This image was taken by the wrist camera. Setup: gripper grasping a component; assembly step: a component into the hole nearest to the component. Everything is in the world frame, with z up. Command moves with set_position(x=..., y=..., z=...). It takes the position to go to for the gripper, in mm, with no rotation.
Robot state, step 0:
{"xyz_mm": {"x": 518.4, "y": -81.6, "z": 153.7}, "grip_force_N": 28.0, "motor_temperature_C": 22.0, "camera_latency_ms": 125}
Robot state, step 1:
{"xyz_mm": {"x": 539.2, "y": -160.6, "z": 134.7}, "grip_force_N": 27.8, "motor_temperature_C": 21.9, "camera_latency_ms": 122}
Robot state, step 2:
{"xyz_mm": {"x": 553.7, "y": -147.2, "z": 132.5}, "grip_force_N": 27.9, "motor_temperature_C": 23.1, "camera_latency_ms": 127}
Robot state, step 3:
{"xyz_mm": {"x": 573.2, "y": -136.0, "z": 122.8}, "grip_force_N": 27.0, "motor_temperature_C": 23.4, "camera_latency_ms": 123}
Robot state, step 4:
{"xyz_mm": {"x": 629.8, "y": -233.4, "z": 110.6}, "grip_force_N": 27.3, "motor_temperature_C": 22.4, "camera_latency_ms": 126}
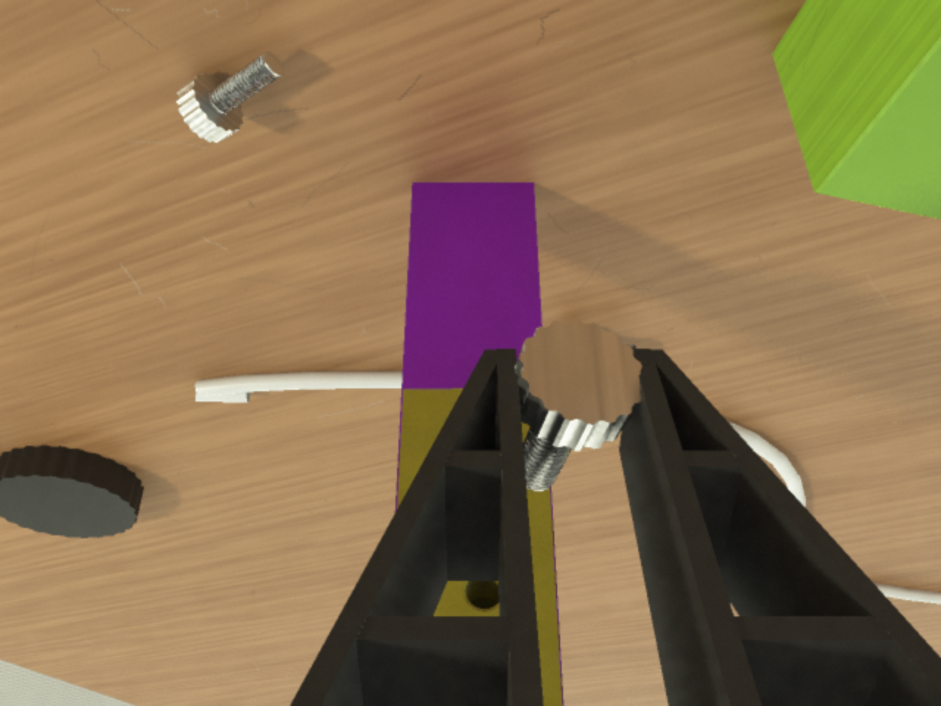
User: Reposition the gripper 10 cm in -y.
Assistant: set_position(x=629.8, y=-333.4, z=110.6)

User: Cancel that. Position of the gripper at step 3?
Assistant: {"x": 573.2, "y": -136.0, "z": 122.8}
